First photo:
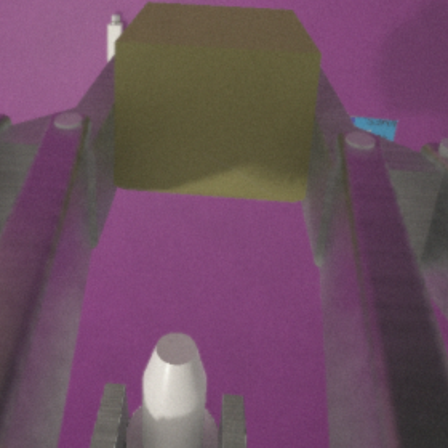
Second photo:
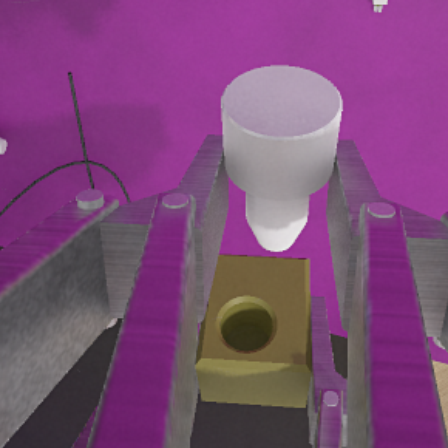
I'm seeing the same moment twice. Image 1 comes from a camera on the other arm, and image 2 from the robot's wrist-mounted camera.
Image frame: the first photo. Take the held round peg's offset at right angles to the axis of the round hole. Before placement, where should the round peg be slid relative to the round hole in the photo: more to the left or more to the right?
It should be slid more to the right.

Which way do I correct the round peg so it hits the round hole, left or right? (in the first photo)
right
